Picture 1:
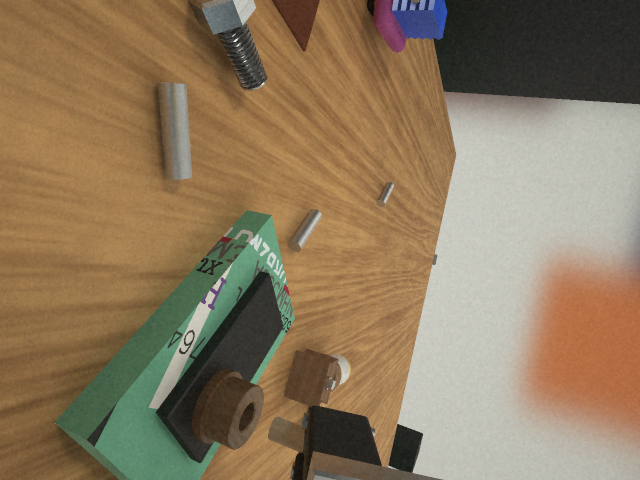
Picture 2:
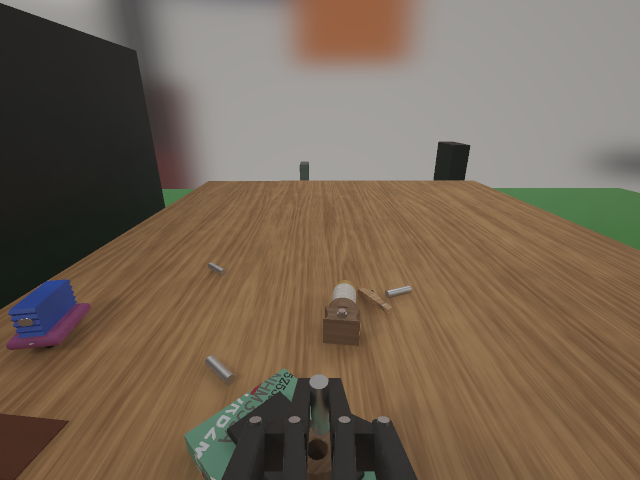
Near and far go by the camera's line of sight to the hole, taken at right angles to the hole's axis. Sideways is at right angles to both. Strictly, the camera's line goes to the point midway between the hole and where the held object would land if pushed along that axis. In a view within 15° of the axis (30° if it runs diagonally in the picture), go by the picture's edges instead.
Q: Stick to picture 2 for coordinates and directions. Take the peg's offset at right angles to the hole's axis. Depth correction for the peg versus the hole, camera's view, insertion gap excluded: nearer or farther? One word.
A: nearer
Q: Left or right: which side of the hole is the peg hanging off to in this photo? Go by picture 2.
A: right
